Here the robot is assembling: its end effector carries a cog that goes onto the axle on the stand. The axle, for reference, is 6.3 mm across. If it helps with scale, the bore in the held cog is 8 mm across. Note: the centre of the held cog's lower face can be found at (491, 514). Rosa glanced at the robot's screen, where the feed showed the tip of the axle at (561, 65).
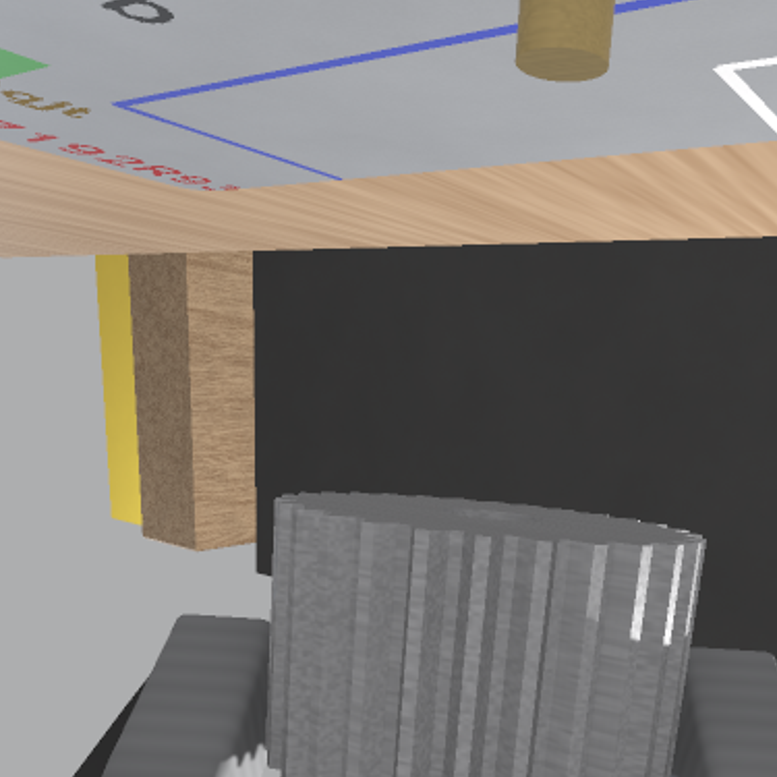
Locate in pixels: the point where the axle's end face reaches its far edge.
(559, 81)

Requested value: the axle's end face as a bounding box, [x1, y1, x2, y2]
[515, 47, 608, 81]

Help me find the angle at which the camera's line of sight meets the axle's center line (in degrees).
72°

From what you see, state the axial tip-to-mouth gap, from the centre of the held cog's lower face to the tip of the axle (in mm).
30.5 mm

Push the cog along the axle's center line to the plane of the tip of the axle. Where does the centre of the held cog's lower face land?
(524, 57)

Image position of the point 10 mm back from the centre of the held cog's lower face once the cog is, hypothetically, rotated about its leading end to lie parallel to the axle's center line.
(482, 637)

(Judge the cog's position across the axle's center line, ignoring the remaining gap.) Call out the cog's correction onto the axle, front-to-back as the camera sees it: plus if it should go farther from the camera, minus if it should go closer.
+0.9 mm

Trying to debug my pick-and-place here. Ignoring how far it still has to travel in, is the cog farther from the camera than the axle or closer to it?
Closer

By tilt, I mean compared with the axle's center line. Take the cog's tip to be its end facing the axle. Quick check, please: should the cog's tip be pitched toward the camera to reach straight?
Yes

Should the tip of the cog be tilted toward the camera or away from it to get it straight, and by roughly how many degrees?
Toward the camera, 5°

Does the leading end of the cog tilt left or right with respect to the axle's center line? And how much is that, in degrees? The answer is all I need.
right, 1°

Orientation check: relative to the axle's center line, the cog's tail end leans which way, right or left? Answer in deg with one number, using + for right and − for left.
-1

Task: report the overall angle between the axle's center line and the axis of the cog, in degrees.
5°
